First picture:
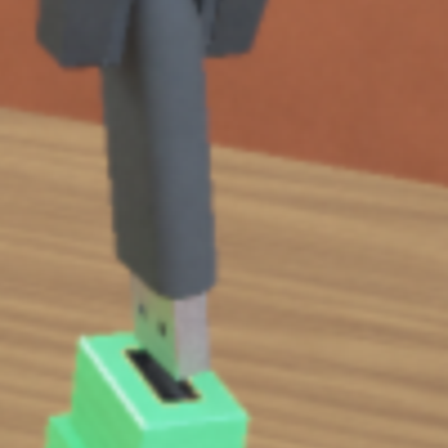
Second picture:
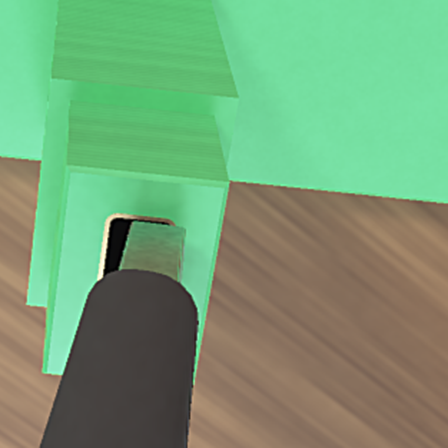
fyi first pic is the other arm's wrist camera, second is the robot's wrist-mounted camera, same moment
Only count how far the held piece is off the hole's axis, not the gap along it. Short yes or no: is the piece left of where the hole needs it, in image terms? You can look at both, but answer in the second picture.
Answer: No
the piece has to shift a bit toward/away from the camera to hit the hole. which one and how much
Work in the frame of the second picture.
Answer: away, 1 mm
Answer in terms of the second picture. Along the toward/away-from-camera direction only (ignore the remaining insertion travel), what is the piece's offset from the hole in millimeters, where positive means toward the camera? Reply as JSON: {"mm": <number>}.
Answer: {"mm": 1}
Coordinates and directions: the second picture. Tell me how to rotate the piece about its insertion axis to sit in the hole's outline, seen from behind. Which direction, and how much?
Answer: Clockwise, 4 degrees
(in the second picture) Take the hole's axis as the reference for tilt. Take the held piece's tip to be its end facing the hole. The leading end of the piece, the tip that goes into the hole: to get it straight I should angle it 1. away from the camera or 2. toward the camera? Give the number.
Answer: 2
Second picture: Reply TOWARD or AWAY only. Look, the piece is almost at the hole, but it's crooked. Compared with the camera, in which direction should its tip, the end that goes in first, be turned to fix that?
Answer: TOWARD
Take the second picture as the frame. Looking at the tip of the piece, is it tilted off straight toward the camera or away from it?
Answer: Away
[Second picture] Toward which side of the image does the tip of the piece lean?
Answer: Right
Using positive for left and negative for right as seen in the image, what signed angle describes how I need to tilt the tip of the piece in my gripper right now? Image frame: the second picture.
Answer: 8°
